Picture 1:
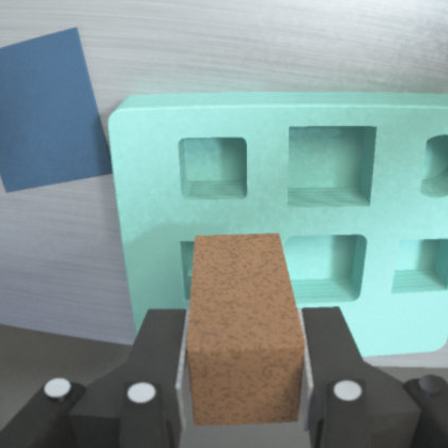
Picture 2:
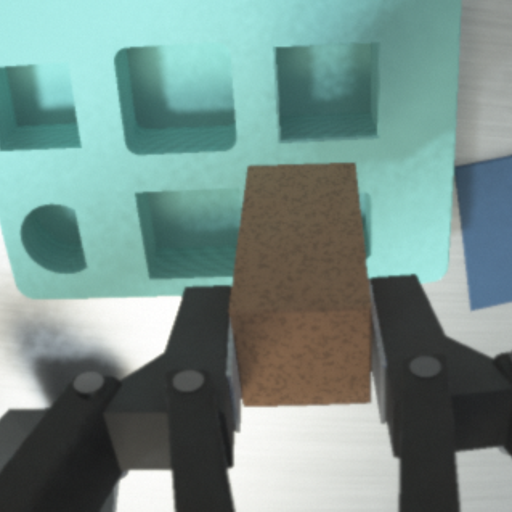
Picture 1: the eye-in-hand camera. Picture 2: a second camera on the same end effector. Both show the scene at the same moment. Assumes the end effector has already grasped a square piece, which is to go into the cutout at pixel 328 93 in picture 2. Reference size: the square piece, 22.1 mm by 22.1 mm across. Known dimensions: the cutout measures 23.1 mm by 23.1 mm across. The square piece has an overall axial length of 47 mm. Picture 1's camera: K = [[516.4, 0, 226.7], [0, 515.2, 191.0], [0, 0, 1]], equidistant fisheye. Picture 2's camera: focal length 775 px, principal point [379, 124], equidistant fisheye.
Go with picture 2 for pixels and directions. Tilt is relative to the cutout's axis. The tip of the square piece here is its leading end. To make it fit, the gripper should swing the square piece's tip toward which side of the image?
Left
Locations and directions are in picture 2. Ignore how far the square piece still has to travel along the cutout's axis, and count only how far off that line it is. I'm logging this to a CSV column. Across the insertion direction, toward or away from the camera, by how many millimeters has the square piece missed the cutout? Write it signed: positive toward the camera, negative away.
-16
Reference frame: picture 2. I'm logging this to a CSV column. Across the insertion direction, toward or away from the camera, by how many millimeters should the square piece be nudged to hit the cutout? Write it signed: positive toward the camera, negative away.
16
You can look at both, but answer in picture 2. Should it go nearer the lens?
Yes
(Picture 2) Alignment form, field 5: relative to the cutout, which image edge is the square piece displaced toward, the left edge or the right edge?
Left edge
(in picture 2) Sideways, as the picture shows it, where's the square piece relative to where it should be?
Too far left
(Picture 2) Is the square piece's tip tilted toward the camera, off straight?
Yes.
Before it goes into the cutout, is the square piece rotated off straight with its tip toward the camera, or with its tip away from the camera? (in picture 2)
It's rotated with its tip toward the camera.
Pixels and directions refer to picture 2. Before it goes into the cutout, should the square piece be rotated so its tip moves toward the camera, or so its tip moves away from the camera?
It should be rotated so its tip moves away from the camera.
